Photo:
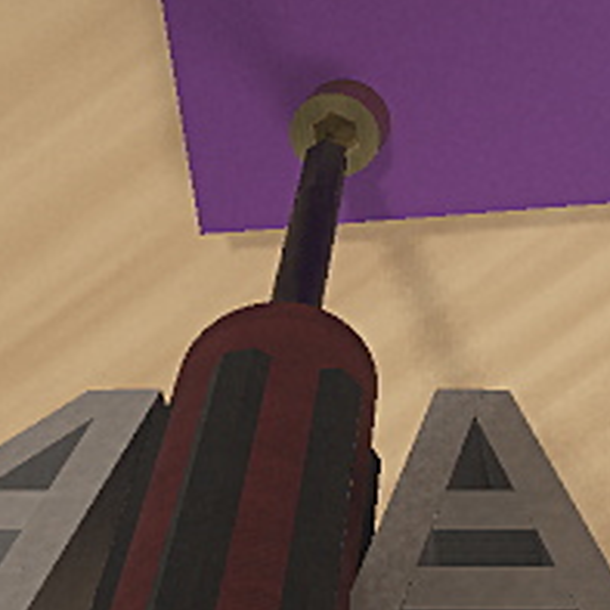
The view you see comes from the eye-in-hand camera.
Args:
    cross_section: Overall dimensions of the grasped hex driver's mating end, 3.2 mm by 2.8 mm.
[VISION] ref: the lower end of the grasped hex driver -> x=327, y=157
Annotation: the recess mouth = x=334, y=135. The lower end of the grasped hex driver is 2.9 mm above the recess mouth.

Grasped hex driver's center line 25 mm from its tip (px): x=298, y=292
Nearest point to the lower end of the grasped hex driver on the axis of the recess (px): x=324, y=147
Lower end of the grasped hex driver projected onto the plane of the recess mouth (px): x=336, y=145
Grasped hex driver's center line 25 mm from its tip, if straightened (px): x=230, y=280
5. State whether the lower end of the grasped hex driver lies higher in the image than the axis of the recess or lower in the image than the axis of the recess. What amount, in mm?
1 mm lower
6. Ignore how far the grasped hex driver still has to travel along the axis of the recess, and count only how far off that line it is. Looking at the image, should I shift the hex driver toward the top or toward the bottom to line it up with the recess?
Shift it toward the top of the image.
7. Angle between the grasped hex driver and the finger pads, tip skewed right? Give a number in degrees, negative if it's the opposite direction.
-14.6
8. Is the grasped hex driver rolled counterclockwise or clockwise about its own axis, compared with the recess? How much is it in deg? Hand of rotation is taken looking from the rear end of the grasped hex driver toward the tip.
2.9 deg clockwise
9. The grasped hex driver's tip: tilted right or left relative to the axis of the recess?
Left
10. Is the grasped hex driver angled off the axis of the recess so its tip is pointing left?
Yes
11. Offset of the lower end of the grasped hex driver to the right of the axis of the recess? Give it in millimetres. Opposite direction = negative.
0
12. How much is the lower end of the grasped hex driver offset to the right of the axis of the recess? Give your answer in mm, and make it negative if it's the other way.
0
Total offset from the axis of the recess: 1 mm
